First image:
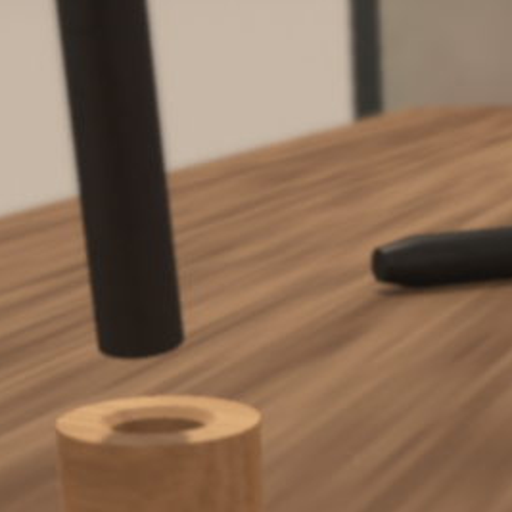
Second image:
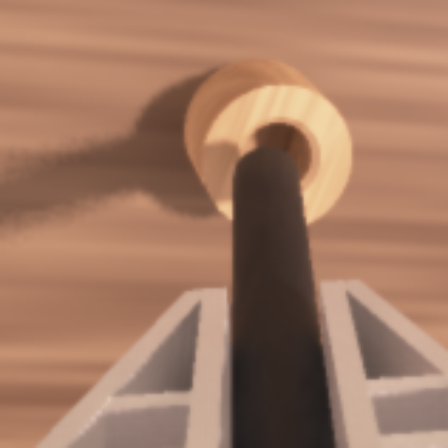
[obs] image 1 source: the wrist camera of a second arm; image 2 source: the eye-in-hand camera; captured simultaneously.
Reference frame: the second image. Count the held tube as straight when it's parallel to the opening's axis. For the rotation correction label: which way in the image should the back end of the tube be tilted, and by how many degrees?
Right, 11°

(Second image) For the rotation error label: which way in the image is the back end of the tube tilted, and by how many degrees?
Left, 11°
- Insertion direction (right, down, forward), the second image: [-0.25, -0.34, 0.91]
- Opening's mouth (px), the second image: (278, 160)
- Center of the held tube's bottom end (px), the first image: (141, 342)
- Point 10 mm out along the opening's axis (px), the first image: (152, 315)
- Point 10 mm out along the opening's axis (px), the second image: (295, 184)
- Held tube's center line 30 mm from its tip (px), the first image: (104, 25)
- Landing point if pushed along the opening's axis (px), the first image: (145, 427)
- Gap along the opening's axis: 8.0 mm
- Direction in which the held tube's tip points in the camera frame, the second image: [-0.06, -0.34, 0.94]
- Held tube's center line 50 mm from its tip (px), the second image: (277, 348)

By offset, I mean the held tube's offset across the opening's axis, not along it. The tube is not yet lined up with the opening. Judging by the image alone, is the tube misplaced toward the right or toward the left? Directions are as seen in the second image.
Toward the left

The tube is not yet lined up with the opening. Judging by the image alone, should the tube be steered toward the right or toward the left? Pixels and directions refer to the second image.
Toward the right
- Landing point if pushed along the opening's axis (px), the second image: (253, 159)
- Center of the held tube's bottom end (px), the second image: (266, 178)
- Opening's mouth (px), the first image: (157, 419)

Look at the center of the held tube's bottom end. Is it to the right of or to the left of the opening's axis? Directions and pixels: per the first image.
Left

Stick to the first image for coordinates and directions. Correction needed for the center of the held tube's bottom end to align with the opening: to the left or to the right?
Right
